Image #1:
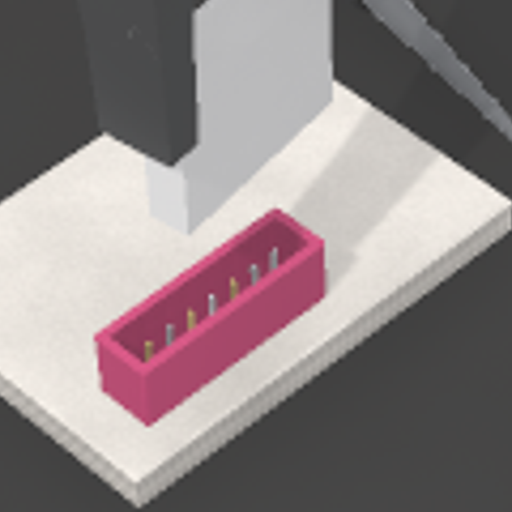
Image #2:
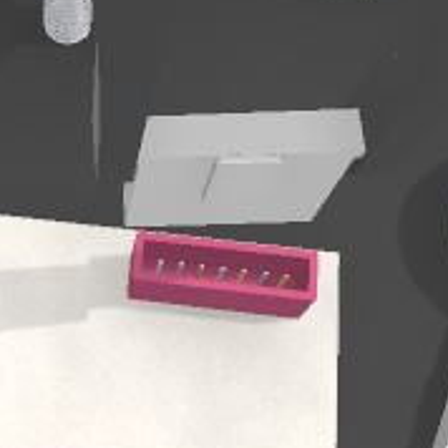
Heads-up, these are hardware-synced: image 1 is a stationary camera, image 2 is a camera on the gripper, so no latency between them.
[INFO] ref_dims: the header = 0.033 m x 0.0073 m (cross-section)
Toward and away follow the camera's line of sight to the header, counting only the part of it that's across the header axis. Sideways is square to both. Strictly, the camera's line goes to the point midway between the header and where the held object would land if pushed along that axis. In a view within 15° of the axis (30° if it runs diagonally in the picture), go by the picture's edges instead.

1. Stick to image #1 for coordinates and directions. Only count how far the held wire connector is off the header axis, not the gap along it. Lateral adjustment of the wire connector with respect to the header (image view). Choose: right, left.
Left

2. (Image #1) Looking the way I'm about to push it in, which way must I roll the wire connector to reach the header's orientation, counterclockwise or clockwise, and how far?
Clockwise, 8.9°.

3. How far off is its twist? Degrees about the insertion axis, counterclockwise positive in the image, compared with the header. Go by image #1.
+8.9

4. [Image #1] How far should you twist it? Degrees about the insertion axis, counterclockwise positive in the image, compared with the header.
-8.9

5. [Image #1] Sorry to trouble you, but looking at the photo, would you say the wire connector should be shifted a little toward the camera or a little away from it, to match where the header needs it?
toward
